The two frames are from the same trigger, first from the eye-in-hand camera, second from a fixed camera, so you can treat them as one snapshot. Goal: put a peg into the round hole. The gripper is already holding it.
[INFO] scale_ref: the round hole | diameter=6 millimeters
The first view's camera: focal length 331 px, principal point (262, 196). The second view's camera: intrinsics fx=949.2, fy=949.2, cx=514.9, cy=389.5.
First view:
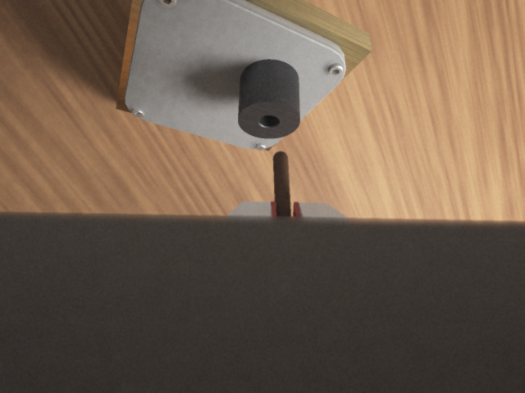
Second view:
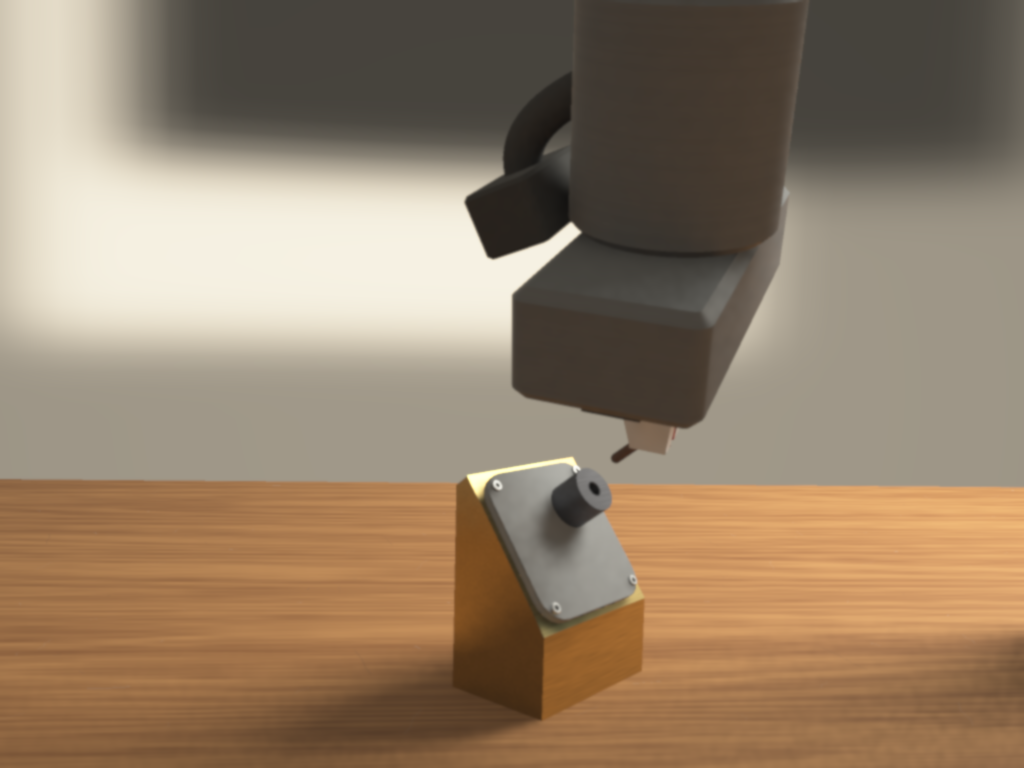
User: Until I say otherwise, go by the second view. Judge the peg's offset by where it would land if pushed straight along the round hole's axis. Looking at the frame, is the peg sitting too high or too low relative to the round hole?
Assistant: Too high
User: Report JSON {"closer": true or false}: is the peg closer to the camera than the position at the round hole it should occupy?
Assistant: {"closer": false}
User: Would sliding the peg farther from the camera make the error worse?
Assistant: Yes
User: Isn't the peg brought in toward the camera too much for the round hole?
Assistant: No
